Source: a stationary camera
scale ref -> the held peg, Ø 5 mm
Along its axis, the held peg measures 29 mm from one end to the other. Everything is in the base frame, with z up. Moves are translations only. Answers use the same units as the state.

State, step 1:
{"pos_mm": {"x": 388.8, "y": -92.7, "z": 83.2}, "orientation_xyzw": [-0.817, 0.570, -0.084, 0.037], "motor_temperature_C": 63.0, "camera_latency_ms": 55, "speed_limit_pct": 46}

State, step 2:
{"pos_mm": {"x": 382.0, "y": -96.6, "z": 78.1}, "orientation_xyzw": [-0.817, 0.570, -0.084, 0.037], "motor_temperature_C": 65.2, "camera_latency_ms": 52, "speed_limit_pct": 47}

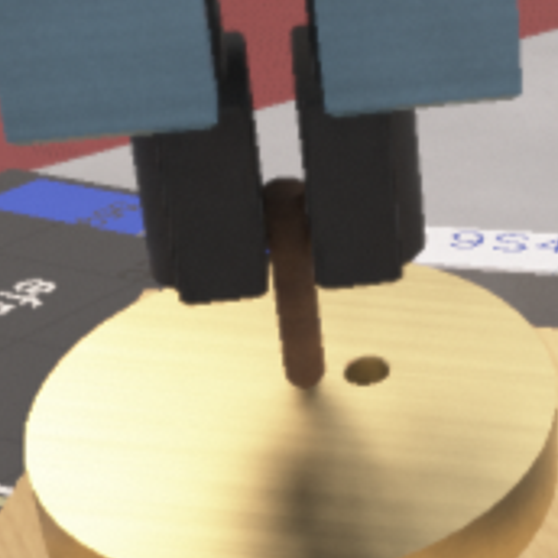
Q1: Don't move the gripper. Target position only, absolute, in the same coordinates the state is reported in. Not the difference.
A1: {"x": 382.0, "y": -96.6, "z": 78.1}
